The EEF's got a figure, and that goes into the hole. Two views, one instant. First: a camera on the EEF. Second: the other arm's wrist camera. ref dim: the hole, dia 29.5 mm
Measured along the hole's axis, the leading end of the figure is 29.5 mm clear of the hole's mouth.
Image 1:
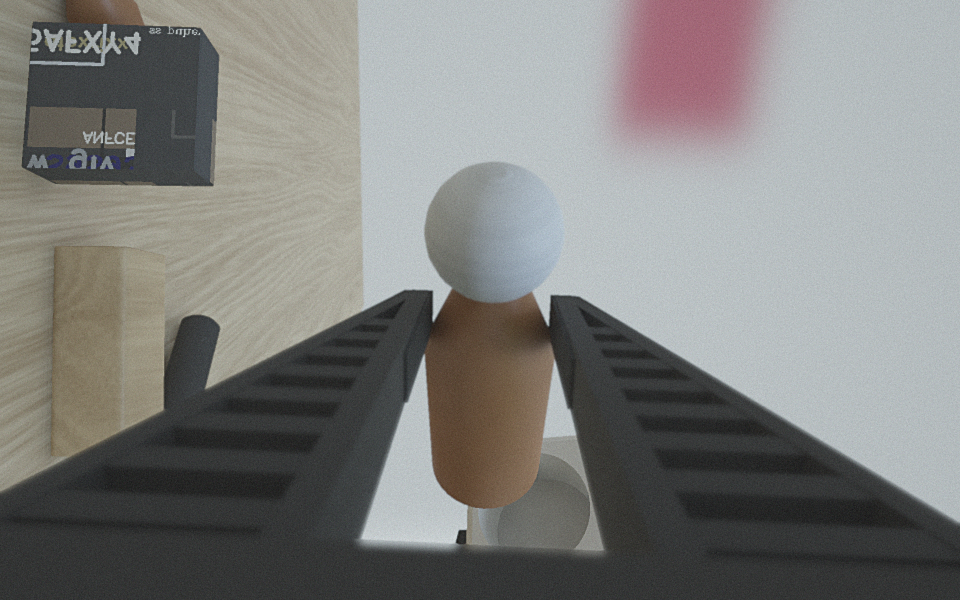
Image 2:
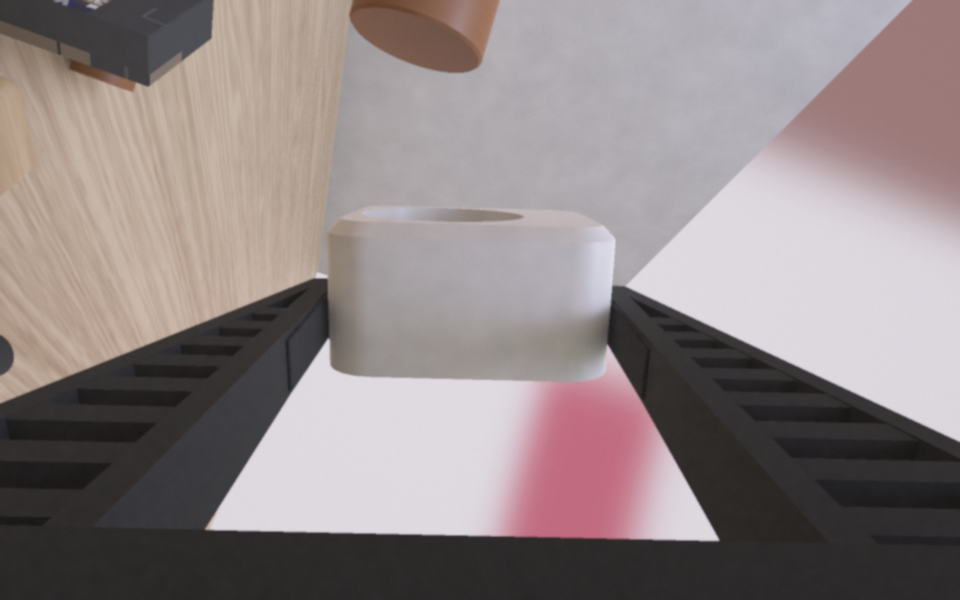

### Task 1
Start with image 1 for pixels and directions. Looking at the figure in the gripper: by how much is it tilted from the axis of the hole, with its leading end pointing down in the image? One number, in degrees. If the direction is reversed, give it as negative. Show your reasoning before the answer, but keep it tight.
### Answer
Leading end at [485, 460]
50 mm back along its center line: [491, 300]
If it were straight, that would be at [410, 350]
The difference has a component of 48.5 px up in the image
At about 5.02 px/mm, that's 48.5 / 5.02 = 9.7 mm
Its tail end leans asin(9.7 / 50) = 11° that way, so its leading end points down in the image
Answer: 11
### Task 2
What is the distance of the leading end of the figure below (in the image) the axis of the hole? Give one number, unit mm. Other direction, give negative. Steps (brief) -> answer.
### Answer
Leading end at [485, 460], hole at [533, 507]
Gap along the axis ≈ 29.5 mm
Pushed straight in, it lands at [512, 500]
Its miss has a component of 8.4 px up in the image
Scale that way ≈ 3.83 px/mm
Offset = 8.4 / 3.83 = 2.2 mm
Answer: -2.2
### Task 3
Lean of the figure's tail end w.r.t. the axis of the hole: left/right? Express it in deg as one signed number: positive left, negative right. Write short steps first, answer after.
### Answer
Leading end at [485, 460]
50 mm back along its center line: [491, 300]
If it were straight, that would be at [410, 350]
The difference has a component of 75.4 px right
At about 5.8 px/mm, that's 75.4 / 5.8 = 13.0 mm
Its tail end leans asin(13.0 / 50) = 15° that way, so its leading end points left
Answer: -15
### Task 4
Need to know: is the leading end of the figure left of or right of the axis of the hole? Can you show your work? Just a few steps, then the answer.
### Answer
Leading end at [485, 460], hole at [533, 507]
Gap along the axis ≈ 29.5 mm
Pushed straight in, it lands at [512, 500]
Its miss has a component of 20.4 px left
Scale that way ≈ 3.76 px/mm
Offset = 20.4 / 3.76 = 5.4 mm
Answer: left
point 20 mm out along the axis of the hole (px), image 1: [517, 481]
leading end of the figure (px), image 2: [415, 43]
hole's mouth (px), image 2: [443, 214]
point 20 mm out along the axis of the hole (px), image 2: [445, 99]
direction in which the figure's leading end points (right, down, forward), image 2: [-0.28, 0.96, 0.01]
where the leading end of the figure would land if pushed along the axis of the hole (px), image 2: [414, 212]
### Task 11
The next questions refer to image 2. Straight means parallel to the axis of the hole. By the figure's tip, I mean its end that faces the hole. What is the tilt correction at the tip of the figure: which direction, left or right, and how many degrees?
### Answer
Right, 16°
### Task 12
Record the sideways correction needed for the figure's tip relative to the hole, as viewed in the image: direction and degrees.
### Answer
Right, 16°
